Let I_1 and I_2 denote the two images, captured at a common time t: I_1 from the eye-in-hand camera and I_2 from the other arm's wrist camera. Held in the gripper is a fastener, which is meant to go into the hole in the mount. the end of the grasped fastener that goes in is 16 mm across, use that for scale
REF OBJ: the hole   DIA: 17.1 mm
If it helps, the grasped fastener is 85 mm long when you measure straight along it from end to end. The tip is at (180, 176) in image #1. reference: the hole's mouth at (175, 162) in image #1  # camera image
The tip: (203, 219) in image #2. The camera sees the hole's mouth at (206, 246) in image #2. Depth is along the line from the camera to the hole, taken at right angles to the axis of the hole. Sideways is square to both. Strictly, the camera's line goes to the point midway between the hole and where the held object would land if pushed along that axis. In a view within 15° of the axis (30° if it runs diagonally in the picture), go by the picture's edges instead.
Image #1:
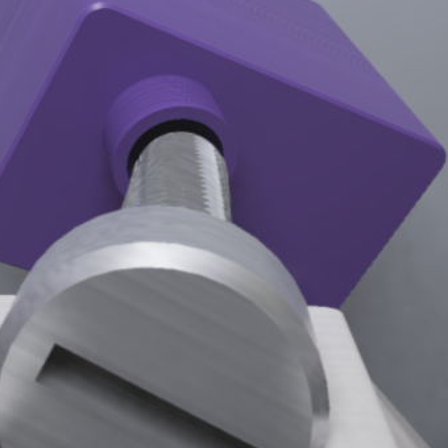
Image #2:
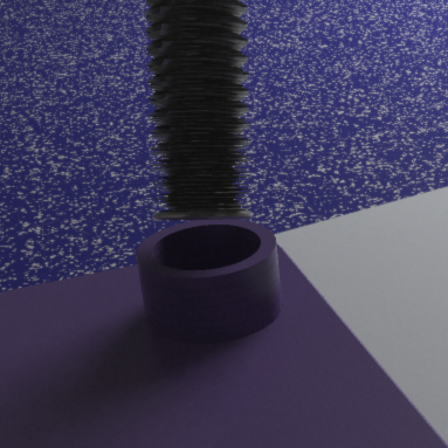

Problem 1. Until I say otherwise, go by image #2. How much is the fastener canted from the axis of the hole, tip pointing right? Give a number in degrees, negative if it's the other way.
-5.1

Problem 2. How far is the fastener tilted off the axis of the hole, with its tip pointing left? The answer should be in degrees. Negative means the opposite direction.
5.1

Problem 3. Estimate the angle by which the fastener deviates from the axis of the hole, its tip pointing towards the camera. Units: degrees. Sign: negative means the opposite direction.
23.1

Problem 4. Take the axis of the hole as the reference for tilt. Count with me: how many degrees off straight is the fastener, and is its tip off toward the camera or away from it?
23.1 degrees, toward the camera.

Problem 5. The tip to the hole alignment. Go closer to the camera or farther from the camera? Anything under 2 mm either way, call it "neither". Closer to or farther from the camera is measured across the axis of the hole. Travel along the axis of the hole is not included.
neither

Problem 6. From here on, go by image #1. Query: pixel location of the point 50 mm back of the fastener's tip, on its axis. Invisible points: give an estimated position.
(168, 278)

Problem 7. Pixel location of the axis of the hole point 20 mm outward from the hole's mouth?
(203, 229)

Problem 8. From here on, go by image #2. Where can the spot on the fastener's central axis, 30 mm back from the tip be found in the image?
(196, 25)

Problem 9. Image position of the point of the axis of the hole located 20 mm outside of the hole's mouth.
(191, 124)

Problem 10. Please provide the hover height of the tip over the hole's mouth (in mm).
5 mm

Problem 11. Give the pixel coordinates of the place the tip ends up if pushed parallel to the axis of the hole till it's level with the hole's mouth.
(206, 246)

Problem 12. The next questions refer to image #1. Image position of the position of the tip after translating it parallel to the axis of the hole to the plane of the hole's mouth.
(175, 162)
